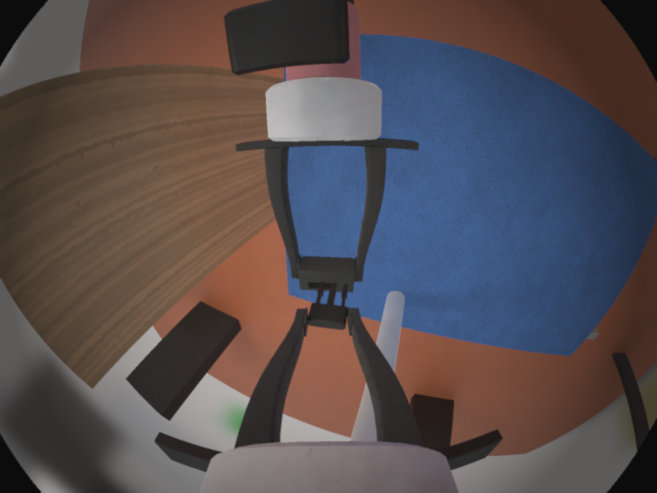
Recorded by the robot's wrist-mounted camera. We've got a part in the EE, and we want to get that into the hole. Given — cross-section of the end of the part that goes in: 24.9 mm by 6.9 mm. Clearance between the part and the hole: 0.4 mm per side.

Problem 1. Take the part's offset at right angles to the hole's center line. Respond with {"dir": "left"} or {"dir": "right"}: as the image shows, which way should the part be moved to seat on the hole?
{"dir": "left"}
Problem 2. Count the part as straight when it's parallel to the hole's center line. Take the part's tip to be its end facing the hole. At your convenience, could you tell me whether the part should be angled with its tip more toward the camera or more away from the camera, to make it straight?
Away
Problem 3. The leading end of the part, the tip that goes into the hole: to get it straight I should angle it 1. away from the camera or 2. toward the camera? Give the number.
1
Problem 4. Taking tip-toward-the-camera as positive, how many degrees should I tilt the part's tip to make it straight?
-8 degrees
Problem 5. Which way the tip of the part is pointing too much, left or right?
It points too much to the right.
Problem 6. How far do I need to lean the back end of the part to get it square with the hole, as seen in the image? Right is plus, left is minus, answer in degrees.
3°
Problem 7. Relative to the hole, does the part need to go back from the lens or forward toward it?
Back from the lens, 11 mm.
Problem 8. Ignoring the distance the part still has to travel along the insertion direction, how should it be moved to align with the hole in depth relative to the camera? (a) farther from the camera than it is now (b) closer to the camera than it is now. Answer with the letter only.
a
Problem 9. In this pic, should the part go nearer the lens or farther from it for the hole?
Farther
